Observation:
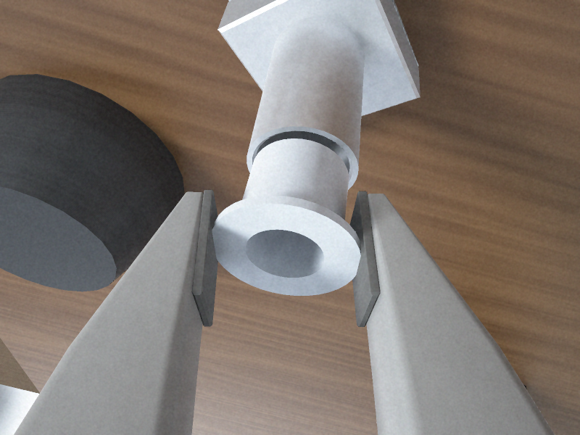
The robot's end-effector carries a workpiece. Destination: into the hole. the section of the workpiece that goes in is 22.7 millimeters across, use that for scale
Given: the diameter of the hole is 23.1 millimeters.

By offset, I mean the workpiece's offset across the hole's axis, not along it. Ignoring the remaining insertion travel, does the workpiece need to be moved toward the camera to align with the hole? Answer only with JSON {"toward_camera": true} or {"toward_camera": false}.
{"toward_camera": false}

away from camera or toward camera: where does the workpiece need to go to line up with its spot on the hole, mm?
away from camera, 2.5 mm

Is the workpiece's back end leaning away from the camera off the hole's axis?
no

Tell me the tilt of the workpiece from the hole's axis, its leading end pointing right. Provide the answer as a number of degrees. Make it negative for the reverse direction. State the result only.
2
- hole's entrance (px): (301, 168)
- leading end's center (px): (300, 176)
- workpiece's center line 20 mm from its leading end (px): (286, 244)
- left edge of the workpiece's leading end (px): (252, 168)
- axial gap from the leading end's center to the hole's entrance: 4.9 mm
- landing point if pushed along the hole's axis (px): (302, 161)
